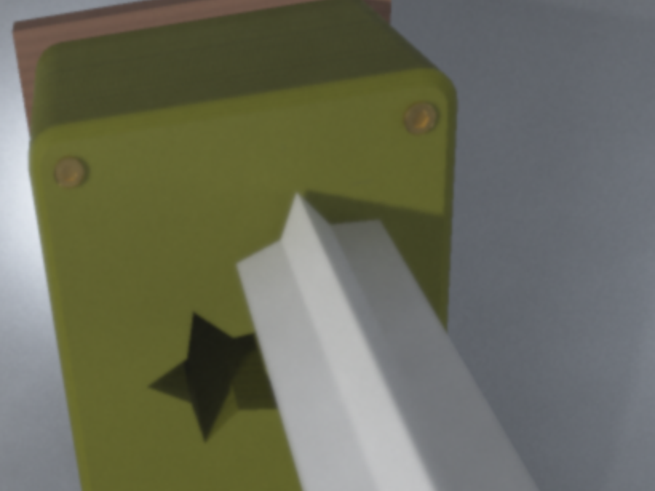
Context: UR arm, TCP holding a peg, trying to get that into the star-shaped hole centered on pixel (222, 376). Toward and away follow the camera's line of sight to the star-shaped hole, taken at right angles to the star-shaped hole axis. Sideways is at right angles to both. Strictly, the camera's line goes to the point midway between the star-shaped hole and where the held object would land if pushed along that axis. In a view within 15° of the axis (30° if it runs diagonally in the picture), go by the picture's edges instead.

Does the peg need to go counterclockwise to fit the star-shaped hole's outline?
Yes

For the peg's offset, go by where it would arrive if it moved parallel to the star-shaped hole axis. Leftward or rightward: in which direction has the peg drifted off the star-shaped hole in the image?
Rightward

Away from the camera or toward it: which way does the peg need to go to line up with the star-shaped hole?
away

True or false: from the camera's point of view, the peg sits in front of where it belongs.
True

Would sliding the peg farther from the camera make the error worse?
No
